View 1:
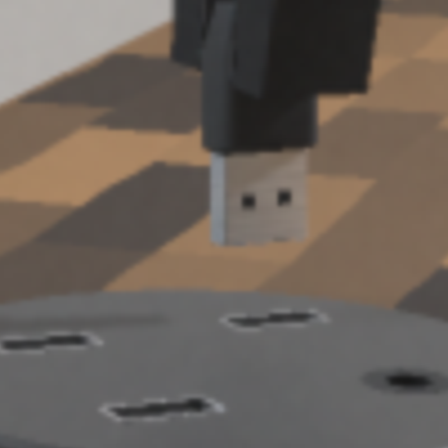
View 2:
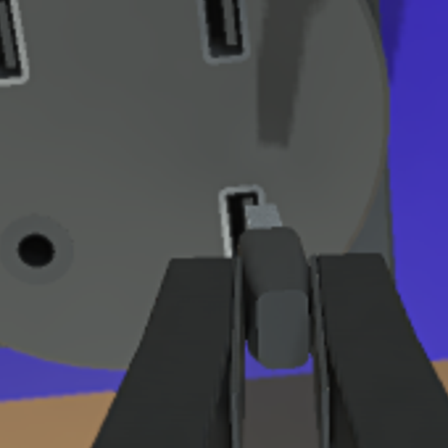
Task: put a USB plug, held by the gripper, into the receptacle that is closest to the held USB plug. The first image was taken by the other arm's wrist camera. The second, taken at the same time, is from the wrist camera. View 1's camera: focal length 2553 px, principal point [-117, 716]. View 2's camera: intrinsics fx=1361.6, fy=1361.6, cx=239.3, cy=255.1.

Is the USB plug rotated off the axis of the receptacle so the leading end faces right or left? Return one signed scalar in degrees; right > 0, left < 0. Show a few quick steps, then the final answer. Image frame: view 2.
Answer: Leading end at [262, 243]
30 mm back along its center line: [283, 328]
If it were straight, that would be at [268, 335]
The difference has a component of 14.7 px right
At about 7.99 px/mm, that's 14.7 / 7.99 = 1.8 mm
Its back end leans asin(1.8 / 30) = 3° that way, so its leading end points left
So: -3
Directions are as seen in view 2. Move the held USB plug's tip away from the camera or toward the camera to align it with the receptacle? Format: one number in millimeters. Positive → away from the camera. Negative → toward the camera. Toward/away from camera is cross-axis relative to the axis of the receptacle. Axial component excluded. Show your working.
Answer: View 2: leading end at [262, 243], receptacle at [245, 230]
View 1: leading end at [258, 240], receptacle at [275, 319]
Let g be the gap along the axis, d the offset away from view 2's camera, and s the offset to the right in view 2
s ≈ 2.4 mm
In view 2 it looks 2.0 mm out along the axis: 0.38 g + 0.93 d - 0.01 s = 2.0
In view 1 it looks 10.1 mm out along the axis: 0.97 g + 0.12 d + 0.21 s = 10.1
Solving: g = 10.1 mm, d = -2.0 mm
So: 2.0
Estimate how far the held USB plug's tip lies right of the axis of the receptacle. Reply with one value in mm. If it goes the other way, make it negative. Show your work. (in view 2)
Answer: Leading end at [262, 243], receptacle at [245, 230]
Gap along the axis ≈ 10.1 mm
Pushed straight in, it lands at [260, 217]
Its miss has a component of 15.6 px right
Scale that way ≈ 6.55 px/mm
Offset = 15.6 / 6.55 = 2.4 mm
So: 2.4
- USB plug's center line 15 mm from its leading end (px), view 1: [259, 124]
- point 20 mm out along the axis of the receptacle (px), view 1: [285, 168]
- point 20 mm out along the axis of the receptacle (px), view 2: [247, 284]
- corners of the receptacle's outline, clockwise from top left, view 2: [225, 193], [257, 190], [265, 265], [233, 268]
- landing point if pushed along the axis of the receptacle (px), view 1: [253, 316]
